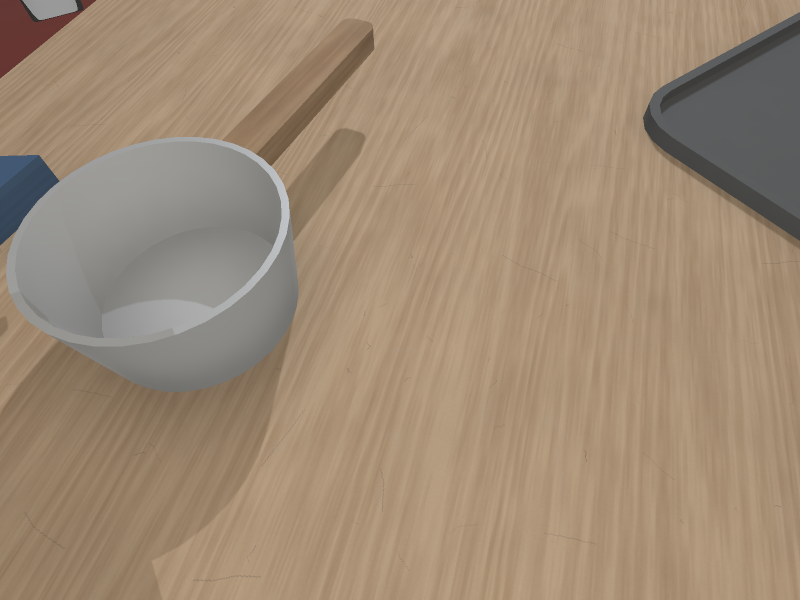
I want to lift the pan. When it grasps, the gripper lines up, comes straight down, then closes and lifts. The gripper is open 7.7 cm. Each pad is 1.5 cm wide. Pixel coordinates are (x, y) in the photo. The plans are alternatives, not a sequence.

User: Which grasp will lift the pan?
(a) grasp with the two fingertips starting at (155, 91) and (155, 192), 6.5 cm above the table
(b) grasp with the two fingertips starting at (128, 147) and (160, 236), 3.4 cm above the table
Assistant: (b)
